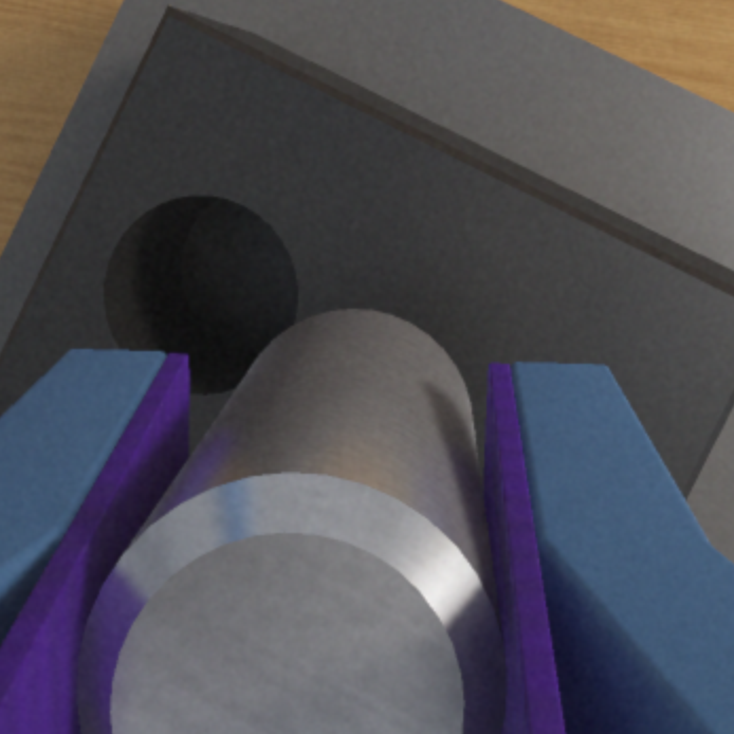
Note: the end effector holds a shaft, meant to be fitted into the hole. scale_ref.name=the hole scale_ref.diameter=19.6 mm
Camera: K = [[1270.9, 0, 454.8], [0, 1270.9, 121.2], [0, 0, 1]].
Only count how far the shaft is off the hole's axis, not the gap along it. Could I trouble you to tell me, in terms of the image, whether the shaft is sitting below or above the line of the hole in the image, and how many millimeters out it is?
Below, 7.9 mm
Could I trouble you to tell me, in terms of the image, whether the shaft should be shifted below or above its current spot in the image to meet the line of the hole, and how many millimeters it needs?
Above, 7.9 mm
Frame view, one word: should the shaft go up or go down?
up
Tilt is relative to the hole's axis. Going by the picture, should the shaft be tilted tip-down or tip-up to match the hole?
tip-down
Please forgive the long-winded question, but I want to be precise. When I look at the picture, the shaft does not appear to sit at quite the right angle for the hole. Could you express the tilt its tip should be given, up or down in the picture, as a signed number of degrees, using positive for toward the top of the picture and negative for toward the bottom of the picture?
-1.5°
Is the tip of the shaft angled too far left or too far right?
Too far left
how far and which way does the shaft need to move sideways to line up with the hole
18.7 mm left
